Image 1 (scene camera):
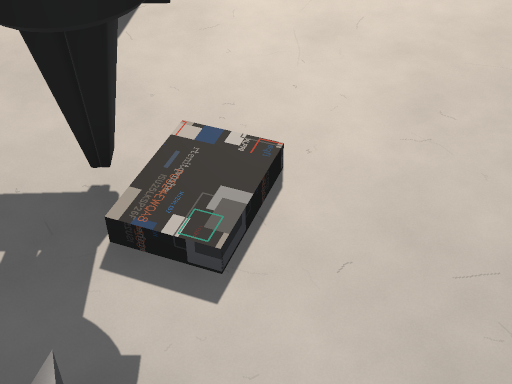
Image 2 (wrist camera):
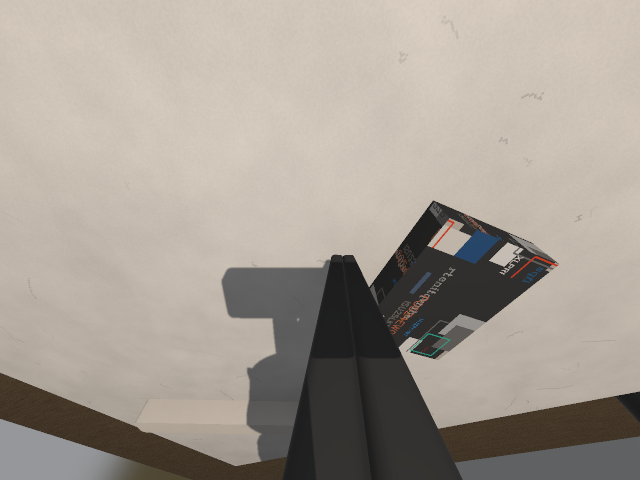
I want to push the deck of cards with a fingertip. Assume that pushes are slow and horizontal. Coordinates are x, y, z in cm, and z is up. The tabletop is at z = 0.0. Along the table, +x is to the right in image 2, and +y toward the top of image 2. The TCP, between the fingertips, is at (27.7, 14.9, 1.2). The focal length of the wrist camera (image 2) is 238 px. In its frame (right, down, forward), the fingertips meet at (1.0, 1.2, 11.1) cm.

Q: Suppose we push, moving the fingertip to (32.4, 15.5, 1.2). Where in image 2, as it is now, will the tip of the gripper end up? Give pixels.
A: (445, 257)

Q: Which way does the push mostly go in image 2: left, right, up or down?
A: right

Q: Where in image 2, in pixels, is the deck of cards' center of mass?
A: (436, 293)

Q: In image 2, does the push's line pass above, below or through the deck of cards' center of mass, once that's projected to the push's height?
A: Above it

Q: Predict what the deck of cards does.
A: It slides, and turns clockwise by about 25° (seen from above).

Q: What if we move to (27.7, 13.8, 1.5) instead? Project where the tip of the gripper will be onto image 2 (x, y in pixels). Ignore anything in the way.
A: (340, 288)
